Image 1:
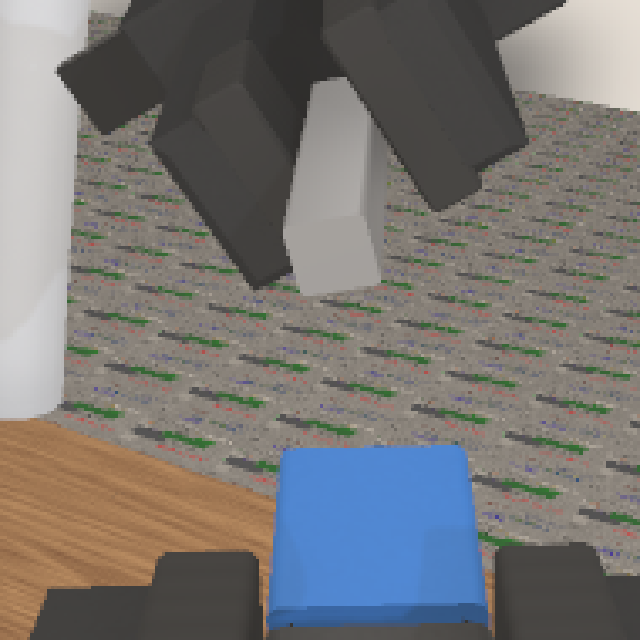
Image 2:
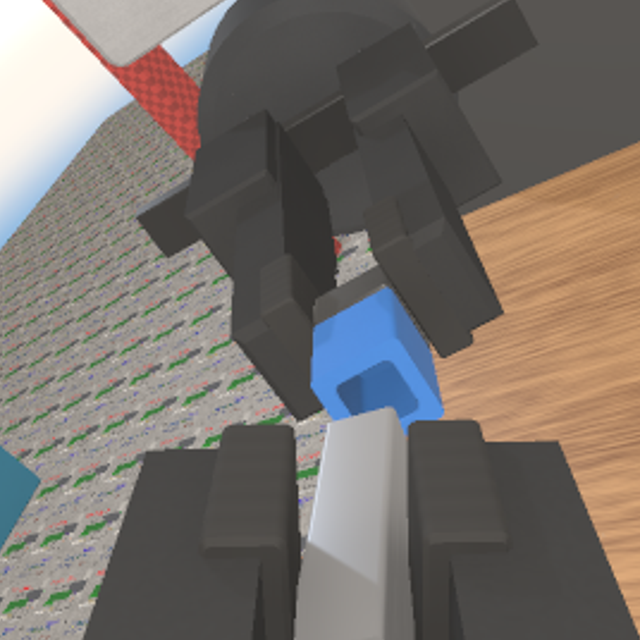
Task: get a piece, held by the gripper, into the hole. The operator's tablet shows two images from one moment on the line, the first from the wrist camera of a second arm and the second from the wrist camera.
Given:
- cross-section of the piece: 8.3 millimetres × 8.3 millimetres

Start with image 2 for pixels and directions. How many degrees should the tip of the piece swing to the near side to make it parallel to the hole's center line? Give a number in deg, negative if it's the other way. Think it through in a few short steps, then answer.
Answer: If it were straight, the piece would be seen about 33° from end-on
It's seen about 32° from end-on
Its tail end leans 33 - 32 = 1° to the near side, so its tip points to the far side
Answer: 1
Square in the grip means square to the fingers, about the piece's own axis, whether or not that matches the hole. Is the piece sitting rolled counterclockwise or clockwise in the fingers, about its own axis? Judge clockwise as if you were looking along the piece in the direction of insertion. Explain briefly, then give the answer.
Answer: Across its tip, its midline runs from (336, 455) to (405, 437)
Square in the fingers, that would run from (334, 445) to (407, 447)
So it's rolled about 18° counterclockwise
Answer: counterclockwise
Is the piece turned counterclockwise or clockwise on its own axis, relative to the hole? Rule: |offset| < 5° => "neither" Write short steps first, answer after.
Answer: Across its tip, its midline runs from (336, 455) to (405, 437)
Matched to the hole, that would run from (339, 460) to (402, 431)
So it's rolled about 11° clockwise
Answer: clockwise
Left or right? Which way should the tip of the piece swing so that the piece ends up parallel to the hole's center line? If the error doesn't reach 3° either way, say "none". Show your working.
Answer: Tip at (370, 446)
20 mm back along its center line: (360, 564)
If it were straight, that would be at (379, 570)
The difference has a component of 18.4 px left
At about 10.82 px/mm, that's 18.4 / 10.82 = 1.7 mm
Its tail end leans asin(1.7 / 20) = 5° that way, so its tip points right
Answer: left
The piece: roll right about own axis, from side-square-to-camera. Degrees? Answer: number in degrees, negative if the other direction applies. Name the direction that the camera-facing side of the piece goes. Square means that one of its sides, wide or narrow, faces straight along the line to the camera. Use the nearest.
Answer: -24
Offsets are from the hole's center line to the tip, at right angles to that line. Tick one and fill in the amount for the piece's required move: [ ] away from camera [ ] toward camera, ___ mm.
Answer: Away from camera, 10.5 mm
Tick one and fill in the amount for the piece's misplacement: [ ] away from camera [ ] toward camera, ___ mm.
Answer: Toward camera, 10.5 mm
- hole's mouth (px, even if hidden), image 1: (375, 522)
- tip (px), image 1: (331, 256)
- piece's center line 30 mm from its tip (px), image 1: (349, 123)
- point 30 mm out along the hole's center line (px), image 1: (369, 331)
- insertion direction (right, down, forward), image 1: [-0.01, 0.40, -0.92]
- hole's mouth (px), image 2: (377, 398)
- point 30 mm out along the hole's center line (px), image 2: (389, 537)
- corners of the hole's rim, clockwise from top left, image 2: (333, 388), (389, 359), (421, 408), (366, 437)
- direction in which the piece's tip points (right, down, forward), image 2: [0.11, -0.25, 0.96]
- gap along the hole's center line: 27.7 mm
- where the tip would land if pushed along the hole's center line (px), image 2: (363, 334)
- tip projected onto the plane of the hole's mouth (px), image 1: (327, 420)
